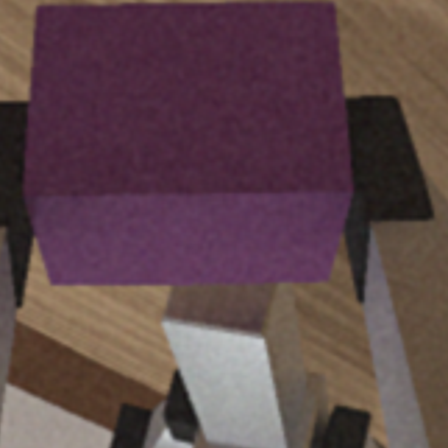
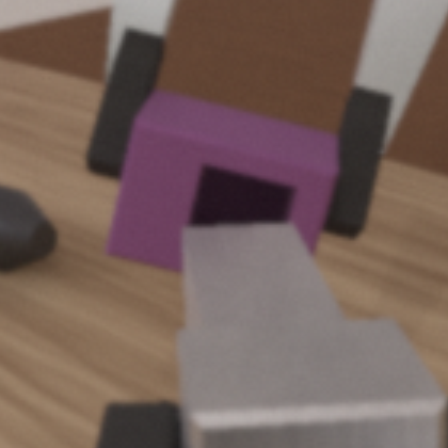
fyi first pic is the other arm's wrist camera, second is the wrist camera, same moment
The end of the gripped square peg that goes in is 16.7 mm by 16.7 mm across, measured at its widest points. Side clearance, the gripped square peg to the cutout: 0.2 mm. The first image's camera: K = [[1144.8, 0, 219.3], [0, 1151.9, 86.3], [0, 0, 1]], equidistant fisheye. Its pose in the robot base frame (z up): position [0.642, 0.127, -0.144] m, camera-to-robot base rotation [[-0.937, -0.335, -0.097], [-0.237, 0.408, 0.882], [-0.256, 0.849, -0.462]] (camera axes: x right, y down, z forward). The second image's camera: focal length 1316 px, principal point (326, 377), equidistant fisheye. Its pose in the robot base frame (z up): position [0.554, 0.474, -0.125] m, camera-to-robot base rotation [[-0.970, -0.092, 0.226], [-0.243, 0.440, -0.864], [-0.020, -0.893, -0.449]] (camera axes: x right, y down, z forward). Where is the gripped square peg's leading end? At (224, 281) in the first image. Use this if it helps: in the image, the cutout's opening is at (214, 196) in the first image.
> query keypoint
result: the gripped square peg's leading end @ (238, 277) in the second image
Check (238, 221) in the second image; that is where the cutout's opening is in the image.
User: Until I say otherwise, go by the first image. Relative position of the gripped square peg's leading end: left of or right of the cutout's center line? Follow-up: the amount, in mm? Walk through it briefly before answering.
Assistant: Leading end at (224, 281), cutout at (214, 196)
Gap along the axis ≈ 29.7 mm
Pushed straight in, it lands at (228, 200)
Its miss has a component of 14.5 px right
Scale that way ≈ 7.39 px/mm
Offset = 14.5 / 7.39 = 2.0 mm
Answer: Right, 2.0 mm

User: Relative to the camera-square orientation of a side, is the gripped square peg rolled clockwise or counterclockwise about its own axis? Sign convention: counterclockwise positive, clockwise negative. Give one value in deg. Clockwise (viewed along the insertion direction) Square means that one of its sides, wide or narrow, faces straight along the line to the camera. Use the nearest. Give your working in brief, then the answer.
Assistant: Across its leading end, its midline runs from (177, 273) to (271, 289)
Square to the camera, that would run from (176, 293) to (271, 269)
So it's rolled about 26° counterclockwise
Answer: 26

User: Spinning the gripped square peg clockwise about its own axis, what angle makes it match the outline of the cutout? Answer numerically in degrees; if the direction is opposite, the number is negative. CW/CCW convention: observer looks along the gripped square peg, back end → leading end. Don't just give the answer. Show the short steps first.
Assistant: Across its leading end, its midline runs from (177, 273) to (271, 289)
Matched to the cutout, that would run from (176, 285) to (272, 277)
So it's rolled about 15° counterclockwise
Answer: 15

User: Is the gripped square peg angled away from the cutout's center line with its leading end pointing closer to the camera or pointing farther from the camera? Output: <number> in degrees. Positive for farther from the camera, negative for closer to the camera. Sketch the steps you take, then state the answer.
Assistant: Leading end at (224, 281)
50 mm back along its center line: (253, 397)
If it were straight, that would be at (218, 374)
The difference has a component of 22.4 px closer to the camera
At about 4.83 px/mm, that's 22.4 / 4.83 = 4.6 mm
Its back end leans asin(4.6 / 50) = 5° that way, so its leading end points farther from the camera
Answer: 5

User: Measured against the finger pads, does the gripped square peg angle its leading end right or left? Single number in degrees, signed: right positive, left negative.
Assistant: -7

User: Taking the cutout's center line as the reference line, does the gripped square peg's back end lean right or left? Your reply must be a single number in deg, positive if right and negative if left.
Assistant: 8

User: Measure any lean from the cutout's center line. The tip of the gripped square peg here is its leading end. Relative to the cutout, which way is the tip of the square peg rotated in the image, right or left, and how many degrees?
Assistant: Left, 8 degrees
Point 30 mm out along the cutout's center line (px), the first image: (211, 279)
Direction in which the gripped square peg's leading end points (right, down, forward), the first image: [-0.12, -0.60, -0.79]
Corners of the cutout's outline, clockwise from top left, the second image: (202, 163), (297, 187), (273, 277), (180, 253)
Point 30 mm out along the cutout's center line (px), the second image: (225, 278)
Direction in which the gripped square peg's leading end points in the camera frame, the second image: [-0.15, -0.34, 0.93]
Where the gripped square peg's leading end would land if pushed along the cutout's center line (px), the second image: (249, 221)

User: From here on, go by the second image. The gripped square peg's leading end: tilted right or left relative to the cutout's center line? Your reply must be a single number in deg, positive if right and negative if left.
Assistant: -8

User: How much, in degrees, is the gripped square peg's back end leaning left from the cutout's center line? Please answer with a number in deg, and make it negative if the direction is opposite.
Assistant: -8
